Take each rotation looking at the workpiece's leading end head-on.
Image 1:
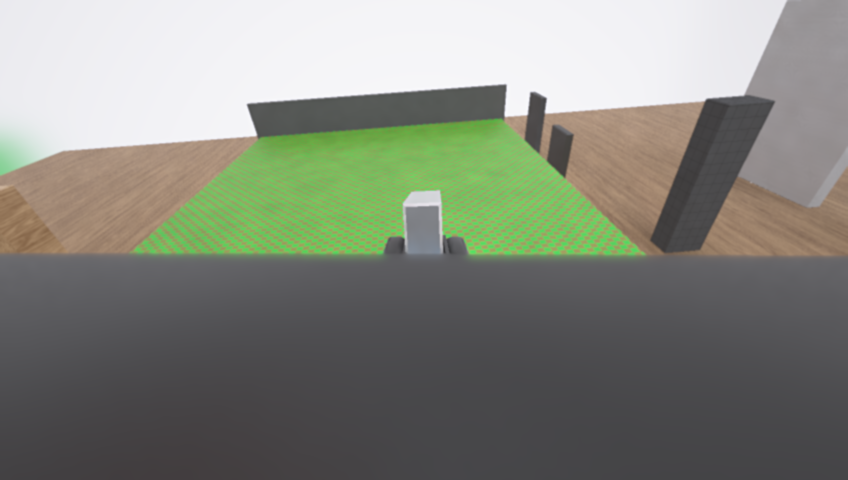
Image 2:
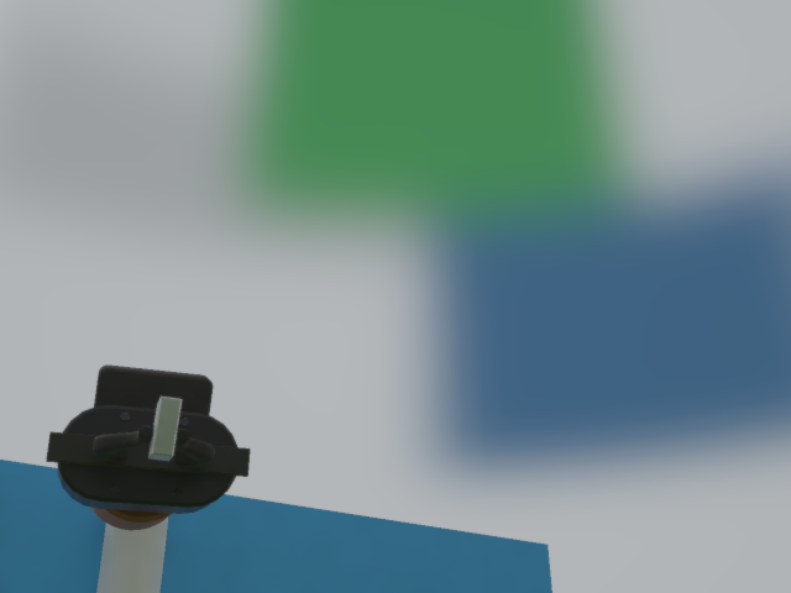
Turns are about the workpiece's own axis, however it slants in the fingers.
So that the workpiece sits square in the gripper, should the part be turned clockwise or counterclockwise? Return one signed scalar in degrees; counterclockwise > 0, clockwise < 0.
3
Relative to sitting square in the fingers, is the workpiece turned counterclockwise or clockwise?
Clockwise
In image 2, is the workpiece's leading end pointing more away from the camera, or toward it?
Toward
